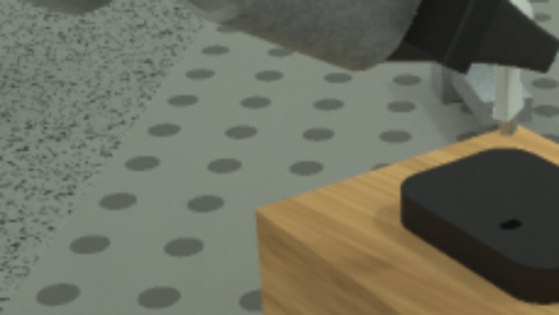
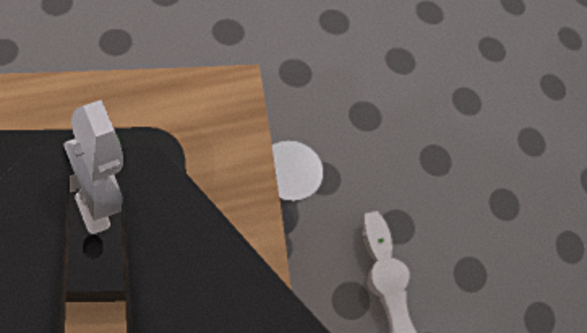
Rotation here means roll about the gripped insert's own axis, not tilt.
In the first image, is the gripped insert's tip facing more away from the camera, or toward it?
away
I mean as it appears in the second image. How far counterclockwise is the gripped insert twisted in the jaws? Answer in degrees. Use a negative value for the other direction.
20.9
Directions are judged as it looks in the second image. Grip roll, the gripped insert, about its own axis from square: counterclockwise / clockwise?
counterclockwise
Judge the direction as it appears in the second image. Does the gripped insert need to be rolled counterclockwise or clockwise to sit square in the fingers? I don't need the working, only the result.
clockwise
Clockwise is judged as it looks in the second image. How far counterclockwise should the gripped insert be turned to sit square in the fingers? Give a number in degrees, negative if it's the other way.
-20.9
